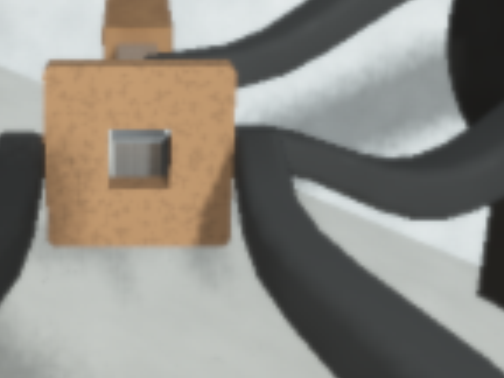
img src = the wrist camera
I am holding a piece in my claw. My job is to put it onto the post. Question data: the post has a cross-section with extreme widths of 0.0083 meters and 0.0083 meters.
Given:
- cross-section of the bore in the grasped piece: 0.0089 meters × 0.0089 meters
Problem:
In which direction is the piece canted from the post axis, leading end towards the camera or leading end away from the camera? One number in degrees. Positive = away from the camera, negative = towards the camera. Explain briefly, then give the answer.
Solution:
Leading end at [138, 148]
10 mm back along its center line: [139, 169]
If it were straight, that would be at [139, 172]
The difference has a component of 3.0 px towards the camera
At about 6.83 px/mm, that's 3.0 / 6.83 = 0.4 mm
Its tail end leans asin(0.4 / 10) = 2° that way, so its leading end points away from the camera
Answer: +2
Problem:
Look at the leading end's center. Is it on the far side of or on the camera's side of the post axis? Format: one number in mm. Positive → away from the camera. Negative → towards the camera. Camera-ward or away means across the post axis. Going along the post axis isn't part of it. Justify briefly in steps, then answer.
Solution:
Leading end at [138, 148], post at [138, 164]
Gap along the axis ≈ 5.6 mm
Pushed straight on, it lands at [138, 136]
Its miss has a component of 28.3 px towards the camera
Scale that way ≈ 6.22 px/mm
Offset = 28.3 / 6.22 = 4.5 mm
Answer: -4.5
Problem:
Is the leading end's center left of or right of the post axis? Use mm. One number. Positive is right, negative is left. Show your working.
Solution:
Leading end at [138, 148], post at [138, 164]
Gap along the axis ≈ 5.6 mm
Pushed straight on, it lands at [138, 136]
Its miss has a component of 0.5 px right
Scale that way ≈ 6.58 px/mm
Offset = 0.5 / 6.58 = 0.1 mm
Answer: +0.1
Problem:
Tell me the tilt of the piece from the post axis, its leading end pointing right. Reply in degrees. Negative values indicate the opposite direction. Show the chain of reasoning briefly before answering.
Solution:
Leading end at [138, 148]
10 mm back along its center line: [139, 169]
If it were straight, that would be at [139, 172]
The difference has a component of 0.5 px right
At about 7.29 px/mm, that's 0.5 / 7.29 = 0.1 mm
Its tail end leans asin(0.1 / 10) = 1° that way, so its leading end points left
Answer: -1
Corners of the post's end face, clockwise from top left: [115, 143], [161, 143], [161, 185], [116, 185]
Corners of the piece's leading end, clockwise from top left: [45, 58], [233, 58], [226, 233], [50, 233]
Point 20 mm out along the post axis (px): [139, 215]
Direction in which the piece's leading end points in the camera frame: [-0.01, -0.35, 0.94]
